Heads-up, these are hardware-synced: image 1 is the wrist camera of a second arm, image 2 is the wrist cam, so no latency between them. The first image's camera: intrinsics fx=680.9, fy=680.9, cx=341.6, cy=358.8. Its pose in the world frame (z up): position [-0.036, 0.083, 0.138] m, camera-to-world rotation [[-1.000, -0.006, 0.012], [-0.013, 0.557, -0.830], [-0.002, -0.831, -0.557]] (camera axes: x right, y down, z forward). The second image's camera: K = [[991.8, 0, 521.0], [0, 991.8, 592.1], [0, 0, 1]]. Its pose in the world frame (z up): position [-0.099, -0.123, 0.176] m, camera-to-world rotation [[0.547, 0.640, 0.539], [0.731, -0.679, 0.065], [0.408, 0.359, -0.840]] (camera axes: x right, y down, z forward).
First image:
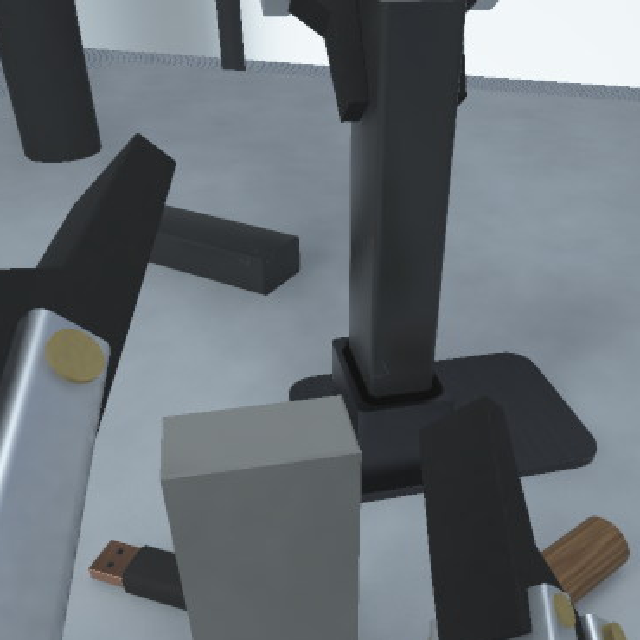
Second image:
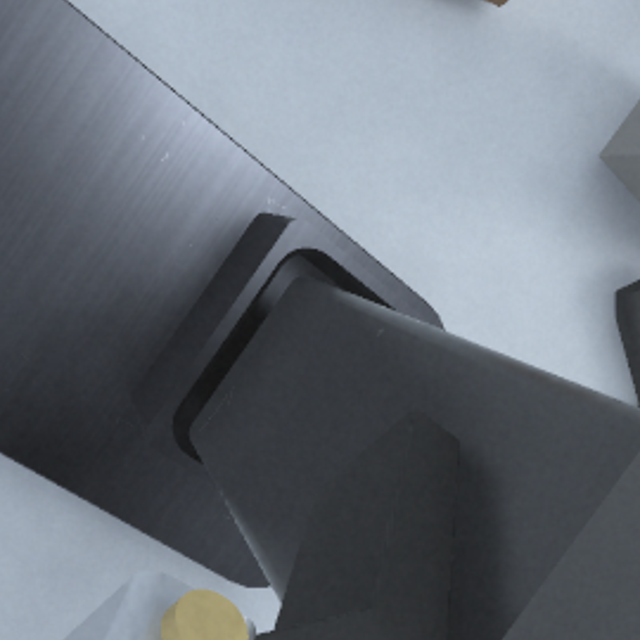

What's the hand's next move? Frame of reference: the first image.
It's lined up and straight, so guide it straight in.

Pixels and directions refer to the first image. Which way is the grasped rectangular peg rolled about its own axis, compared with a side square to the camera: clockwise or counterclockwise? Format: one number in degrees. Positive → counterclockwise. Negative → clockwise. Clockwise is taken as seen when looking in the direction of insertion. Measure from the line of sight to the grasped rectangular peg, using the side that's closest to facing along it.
17

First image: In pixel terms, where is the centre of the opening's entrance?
(389, 367)

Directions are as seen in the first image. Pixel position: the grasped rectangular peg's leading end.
(388, 364)

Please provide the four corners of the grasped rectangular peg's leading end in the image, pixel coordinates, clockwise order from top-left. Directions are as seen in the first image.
(347, 342), (404, 335), (434, 389), (370, 397)

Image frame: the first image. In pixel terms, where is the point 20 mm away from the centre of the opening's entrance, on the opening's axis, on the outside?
(391, 318)

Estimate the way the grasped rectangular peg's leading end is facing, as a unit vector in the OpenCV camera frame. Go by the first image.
[0.00, 0.83, 0.56]

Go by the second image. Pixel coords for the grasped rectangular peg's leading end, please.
(294, 391)

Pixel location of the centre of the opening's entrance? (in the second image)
(298, 385)

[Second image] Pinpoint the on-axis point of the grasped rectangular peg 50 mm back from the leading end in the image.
(374, 461)

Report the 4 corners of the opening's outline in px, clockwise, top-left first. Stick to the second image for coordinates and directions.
(301, 240), (422, 338), (296, 516), (166, 435)

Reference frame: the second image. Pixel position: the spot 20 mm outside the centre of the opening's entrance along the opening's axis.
(326, 408)

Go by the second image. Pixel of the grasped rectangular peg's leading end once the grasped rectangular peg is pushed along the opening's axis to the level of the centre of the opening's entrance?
(294, 391)

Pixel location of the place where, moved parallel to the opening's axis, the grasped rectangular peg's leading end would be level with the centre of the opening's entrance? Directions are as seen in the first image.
(388, 365)
